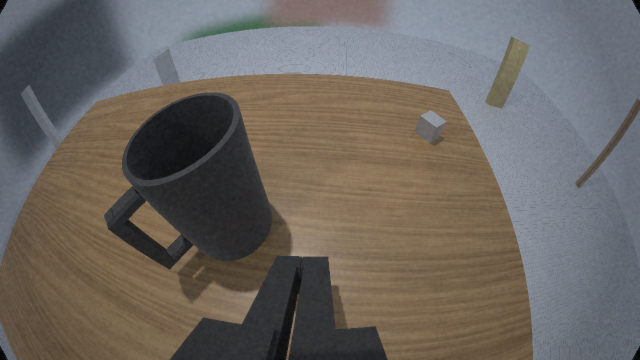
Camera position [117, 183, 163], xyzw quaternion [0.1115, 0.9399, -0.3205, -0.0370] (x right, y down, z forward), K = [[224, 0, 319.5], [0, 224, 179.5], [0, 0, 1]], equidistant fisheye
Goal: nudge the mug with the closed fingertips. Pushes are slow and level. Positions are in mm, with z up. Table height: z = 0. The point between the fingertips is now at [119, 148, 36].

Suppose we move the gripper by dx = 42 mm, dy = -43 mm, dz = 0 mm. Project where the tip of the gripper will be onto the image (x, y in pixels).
[230, 218]

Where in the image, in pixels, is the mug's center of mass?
[204, 196]

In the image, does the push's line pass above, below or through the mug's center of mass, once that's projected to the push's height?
Through it

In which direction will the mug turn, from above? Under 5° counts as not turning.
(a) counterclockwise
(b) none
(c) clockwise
b

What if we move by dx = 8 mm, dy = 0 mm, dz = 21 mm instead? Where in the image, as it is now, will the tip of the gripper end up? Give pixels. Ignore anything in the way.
[283, 261]

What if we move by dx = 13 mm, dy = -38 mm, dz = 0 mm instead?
[271, 217]

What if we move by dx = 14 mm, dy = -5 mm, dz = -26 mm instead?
[283, 276]

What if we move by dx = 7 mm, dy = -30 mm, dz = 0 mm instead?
[283, 226]
